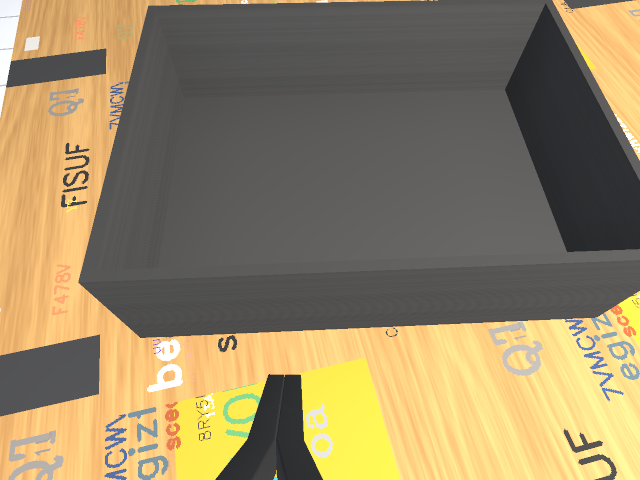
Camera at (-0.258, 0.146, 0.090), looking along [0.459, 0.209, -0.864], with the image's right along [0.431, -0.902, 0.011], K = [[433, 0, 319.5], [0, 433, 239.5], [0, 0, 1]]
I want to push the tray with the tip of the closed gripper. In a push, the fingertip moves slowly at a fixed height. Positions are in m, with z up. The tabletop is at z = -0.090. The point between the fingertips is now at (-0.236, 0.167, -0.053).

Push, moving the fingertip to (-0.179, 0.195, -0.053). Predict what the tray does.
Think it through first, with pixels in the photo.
The push goes from (284, 390) to (289, 221).
In the photo, it goes mostly up.
The center of mass is at (360, 167). Projected to the push's height, it's at (364, 140).
The push's line passes left of the center of mass.
Pushing up, left of the center of mass, turns it clockwise.
Answer: It slides, and turns clockwise by about 10° (seen from above).

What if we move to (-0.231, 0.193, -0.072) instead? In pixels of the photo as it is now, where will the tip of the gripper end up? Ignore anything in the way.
(233, 356)

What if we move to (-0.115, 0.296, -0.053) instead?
(171, 52)

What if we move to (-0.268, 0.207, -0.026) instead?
(76, 417)

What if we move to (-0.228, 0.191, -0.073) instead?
(243, 351)

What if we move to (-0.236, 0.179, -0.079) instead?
(261, 390)
